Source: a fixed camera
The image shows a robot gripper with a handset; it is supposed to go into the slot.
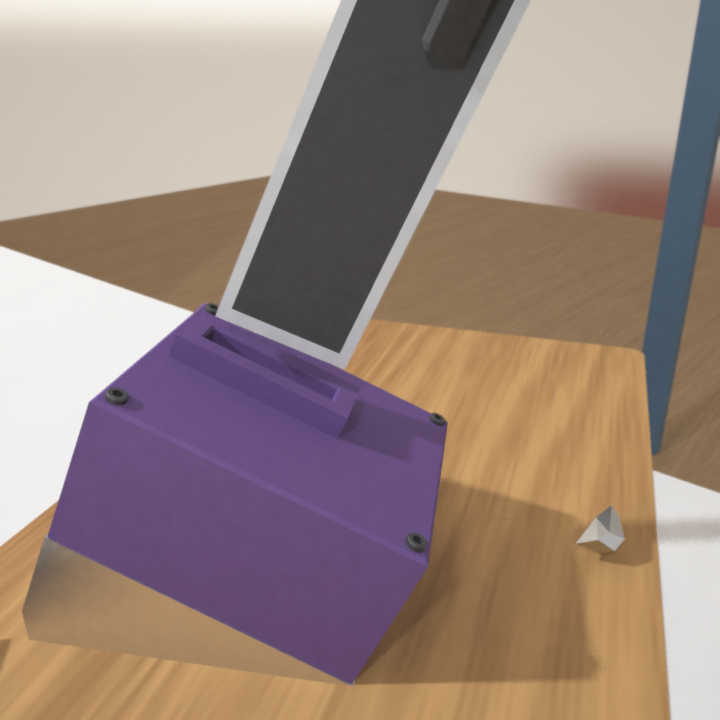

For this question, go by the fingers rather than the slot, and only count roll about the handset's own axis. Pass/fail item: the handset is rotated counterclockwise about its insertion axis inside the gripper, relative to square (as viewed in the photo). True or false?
False
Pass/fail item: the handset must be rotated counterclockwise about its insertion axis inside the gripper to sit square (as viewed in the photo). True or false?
True
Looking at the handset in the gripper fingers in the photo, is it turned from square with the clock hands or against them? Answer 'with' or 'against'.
with
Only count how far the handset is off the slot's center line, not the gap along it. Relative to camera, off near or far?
Far
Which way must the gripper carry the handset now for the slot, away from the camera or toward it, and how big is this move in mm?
Toward the camera, 4 mm.
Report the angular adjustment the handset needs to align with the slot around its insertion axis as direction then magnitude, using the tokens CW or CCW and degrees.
CW 10
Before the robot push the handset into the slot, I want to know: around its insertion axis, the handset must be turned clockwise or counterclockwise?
Clockwise
